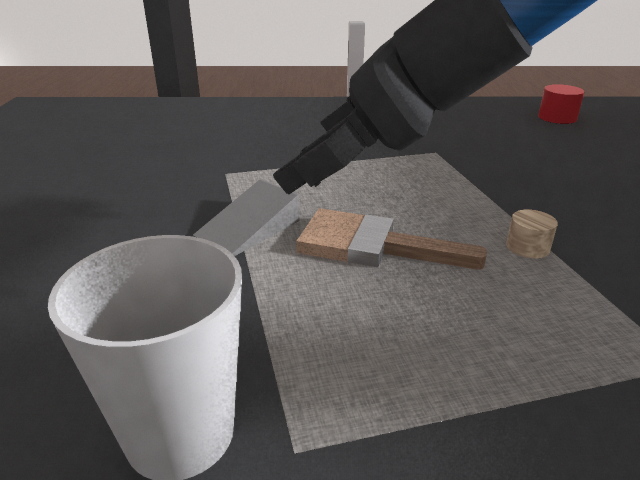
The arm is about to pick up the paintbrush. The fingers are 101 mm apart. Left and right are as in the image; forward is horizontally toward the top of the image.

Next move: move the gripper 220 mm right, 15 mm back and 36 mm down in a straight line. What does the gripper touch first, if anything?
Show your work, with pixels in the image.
Path of the gripper's tip: [307, 153] to [598, 206]
Height above the table: 95 mm to 59 mm
Nothing is in the way.
Answer: Nothing
